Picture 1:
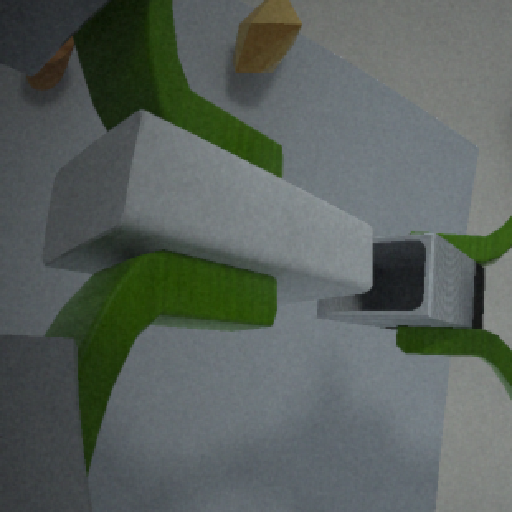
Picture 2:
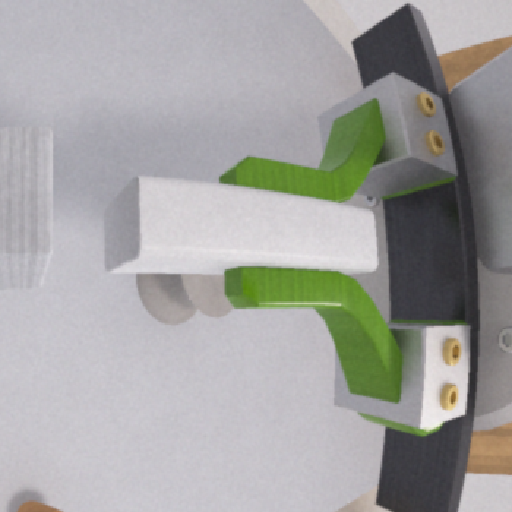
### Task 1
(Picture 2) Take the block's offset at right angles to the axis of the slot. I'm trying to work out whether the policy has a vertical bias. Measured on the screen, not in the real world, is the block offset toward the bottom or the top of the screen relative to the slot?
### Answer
Bottom
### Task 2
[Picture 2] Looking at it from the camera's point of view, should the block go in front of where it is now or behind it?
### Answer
front
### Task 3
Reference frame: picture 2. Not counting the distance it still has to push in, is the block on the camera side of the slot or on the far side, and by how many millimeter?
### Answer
On the far side, 3.2 mm.
